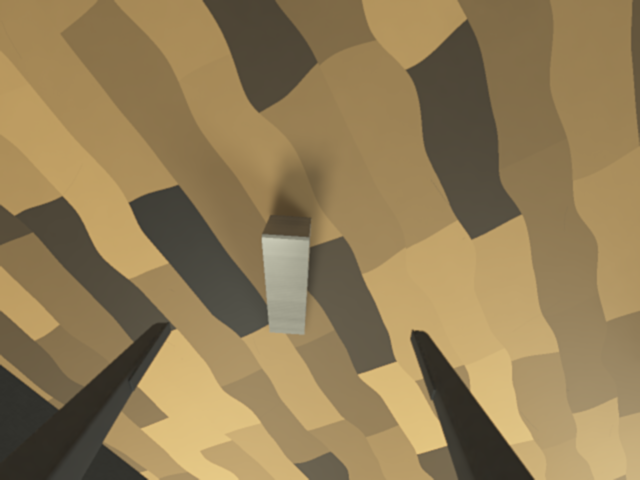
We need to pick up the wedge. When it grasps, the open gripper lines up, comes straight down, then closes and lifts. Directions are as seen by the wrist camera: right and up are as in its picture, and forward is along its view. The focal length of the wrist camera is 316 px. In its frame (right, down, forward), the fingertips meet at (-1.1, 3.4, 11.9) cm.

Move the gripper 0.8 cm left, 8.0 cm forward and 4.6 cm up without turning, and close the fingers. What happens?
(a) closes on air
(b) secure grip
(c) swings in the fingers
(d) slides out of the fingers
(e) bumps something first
b
